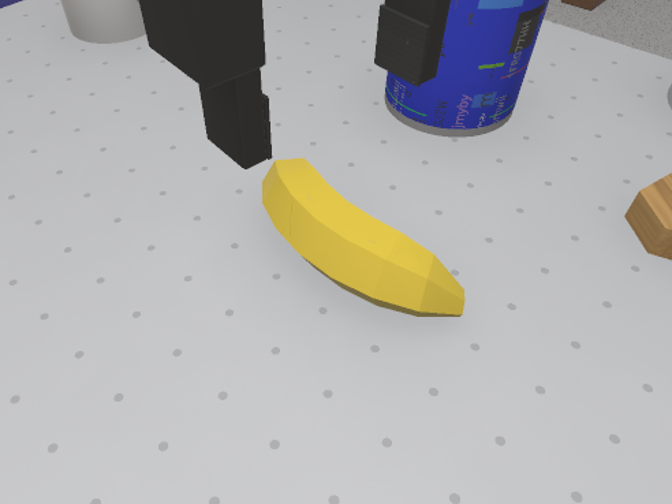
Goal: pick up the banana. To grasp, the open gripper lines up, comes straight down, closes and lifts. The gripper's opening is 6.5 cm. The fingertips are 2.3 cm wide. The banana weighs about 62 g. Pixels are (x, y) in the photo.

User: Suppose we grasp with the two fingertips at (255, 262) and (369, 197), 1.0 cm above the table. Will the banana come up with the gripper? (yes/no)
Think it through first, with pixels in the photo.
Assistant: Way in: clear.
The fingers overlap it by 2.0 cm from their tips.
Width at the pads: 3.6 cm
Once gripped, the pads press on it head-on.
Weight: about 62 g
Center of mass: (338, 232), 1.0 cm horizontally from the middle of where it's gripped
The pads can hold that.
Answer: yes
